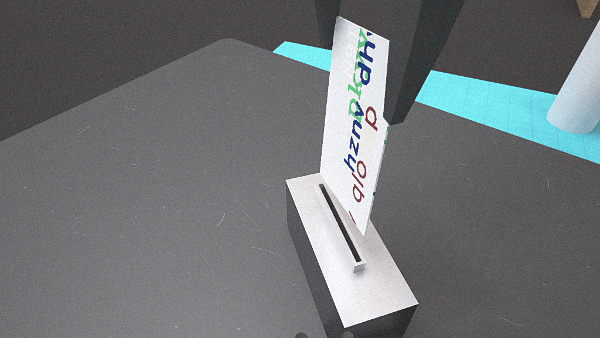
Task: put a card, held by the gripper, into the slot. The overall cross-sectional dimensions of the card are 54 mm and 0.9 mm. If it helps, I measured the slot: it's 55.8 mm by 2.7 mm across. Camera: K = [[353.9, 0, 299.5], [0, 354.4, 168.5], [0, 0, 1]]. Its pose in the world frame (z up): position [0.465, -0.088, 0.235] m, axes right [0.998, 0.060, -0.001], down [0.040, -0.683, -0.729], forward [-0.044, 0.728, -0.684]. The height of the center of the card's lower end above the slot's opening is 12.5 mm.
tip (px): (340, 201)
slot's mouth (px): (338, 218)
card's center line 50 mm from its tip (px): (353, 114)
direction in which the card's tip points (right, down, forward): [-0.05, 0.83, 0.56]
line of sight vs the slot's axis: 39 degrees
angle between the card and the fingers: 13 degrees
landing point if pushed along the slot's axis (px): (338, 216)

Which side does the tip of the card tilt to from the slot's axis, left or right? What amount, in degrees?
left, 1 degree

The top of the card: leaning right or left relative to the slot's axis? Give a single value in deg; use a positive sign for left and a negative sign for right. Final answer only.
-1

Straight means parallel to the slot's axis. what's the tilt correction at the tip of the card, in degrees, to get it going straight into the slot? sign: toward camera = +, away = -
-10°

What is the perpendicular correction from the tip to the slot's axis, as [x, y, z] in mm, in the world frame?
[-0.2, -1.3, 0.0]

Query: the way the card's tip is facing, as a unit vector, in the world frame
[-0.04, -0.17, -0.99]

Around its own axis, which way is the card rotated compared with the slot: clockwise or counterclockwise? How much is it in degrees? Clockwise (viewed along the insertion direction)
counterclockwise, 2 degrees
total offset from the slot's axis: 1.3 mm
